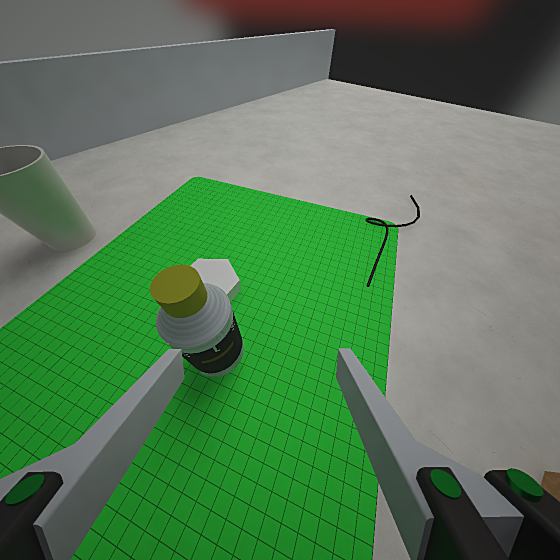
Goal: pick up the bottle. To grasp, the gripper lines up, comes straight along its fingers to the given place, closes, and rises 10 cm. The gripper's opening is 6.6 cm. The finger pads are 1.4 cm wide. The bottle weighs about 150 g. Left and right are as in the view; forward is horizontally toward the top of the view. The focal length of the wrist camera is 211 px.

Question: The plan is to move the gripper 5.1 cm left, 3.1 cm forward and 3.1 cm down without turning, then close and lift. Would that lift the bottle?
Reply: No
